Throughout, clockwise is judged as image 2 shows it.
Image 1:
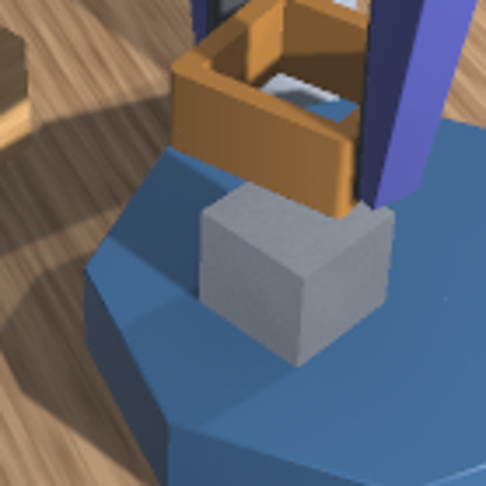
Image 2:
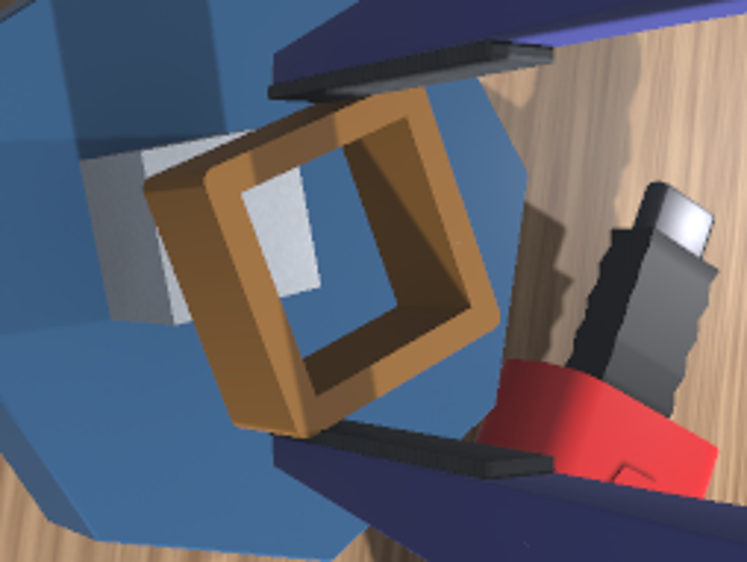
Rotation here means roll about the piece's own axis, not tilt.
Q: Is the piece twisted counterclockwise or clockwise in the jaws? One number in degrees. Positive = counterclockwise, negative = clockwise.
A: 23
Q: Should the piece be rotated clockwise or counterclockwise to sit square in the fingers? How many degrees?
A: clockwise, 23°
